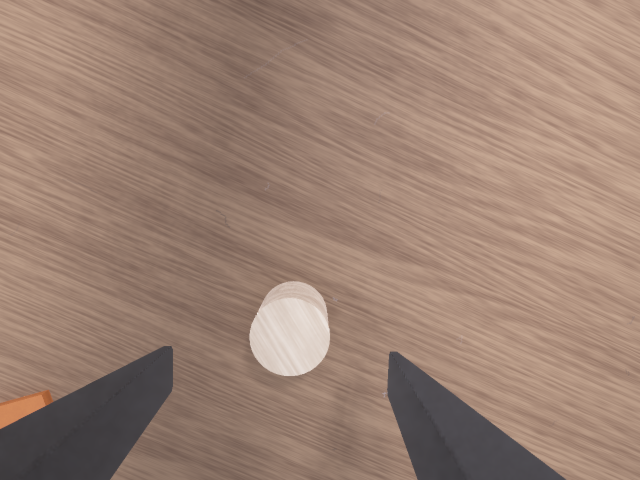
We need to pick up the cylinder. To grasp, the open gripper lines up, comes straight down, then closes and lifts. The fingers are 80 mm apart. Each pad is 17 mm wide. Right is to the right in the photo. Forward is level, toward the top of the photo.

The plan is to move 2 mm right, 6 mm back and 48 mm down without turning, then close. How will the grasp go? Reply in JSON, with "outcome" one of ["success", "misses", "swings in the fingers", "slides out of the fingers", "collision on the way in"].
{"outcome": "success"}

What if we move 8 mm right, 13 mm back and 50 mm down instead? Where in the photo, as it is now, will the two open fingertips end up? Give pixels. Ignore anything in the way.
(227, 350) and (384, 353)

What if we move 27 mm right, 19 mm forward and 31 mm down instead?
(258, 296) and (435, 301)

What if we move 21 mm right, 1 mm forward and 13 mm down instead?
(237, 349) and (433, 354)

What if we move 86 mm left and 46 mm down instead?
(31, 327) and (196, 331)

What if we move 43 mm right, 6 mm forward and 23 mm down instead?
(293, 328) and (476, 333)

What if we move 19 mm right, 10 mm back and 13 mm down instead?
(233, 375) and (427, 380)

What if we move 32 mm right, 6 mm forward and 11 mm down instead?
(263, 339) and (461, 344)

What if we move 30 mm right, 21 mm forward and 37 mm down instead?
(264, 288) and (436, 292)
